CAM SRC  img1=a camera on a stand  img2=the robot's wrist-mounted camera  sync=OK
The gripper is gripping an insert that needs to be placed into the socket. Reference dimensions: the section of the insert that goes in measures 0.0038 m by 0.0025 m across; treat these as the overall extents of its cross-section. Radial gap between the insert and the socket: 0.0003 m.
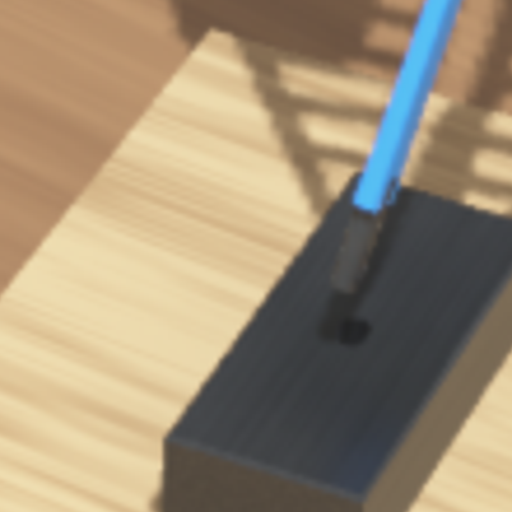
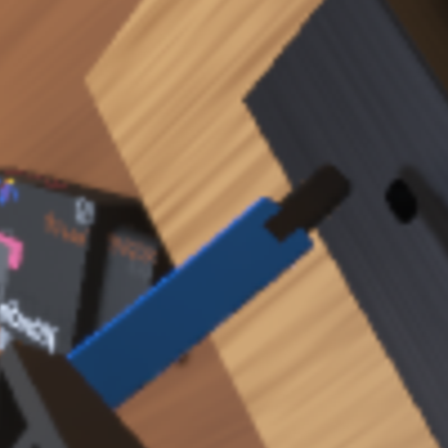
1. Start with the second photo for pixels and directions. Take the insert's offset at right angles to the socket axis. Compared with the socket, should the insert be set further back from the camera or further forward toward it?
Further forward
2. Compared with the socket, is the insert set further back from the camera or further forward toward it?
Further back
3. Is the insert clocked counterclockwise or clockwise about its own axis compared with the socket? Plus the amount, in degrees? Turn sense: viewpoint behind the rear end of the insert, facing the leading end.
Hard to tell from this view: somewhere between 30.0° clockwise and 3.0° counterclockwise. I'd look again from closer, or from another side.
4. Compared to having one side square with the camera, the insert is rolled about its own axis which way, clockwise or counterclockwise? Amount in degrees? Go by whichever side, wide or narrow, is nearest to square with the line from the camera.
Unclear from this view: somewhere between 14.0° clockwise and 19.0° counterclockwise. I'd look again from closer, or from another side.
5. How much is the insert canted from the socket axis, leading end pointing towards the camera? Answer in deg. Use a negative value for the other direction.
-11.5
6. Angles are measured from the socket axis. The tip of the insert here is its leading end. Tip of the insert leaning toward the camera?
No
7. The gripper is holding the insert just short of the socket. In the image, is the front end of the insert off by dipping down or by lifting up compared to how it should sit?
up
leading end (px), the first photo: x=343, y=286
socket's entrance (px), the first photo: x=352, y=331
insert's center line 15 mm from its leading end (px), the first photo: x=395, y=139
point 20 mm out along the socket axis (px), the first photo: x=361, y=164
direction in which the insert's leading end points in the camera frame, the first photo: [-0.31, 0.90, 0.29]
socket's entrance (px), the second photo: x=401, y=201
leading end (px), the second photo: x=335, y=181
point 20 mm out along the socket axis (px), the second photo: x=232, y=207
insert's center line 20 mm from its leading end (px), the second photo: x=205, y=291
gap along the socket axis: 7.2 mm
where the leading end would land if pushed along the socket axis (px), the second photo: x=391, y=179
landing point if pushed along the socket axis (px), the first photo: x=340, y=345
